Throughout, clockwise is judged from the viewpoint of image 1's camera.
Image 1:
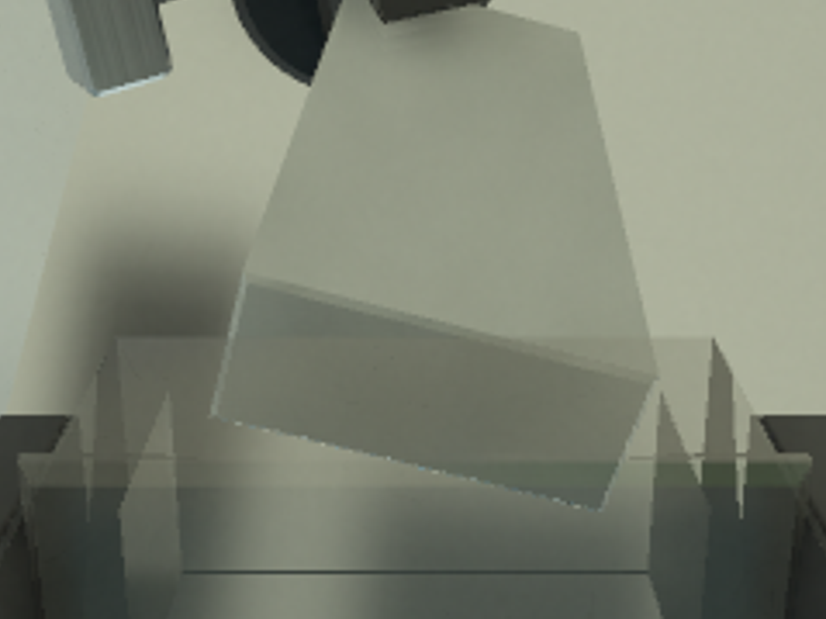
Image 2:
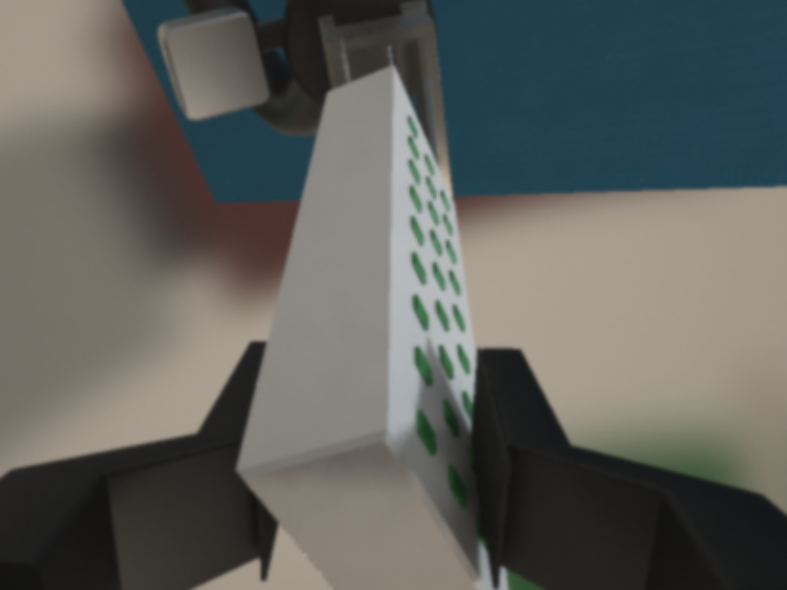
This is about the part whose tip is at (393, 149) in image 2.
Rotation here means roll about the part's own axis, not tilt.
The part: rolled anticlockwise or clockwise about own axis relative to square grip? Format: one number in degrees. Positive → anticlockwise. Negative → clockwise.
-24
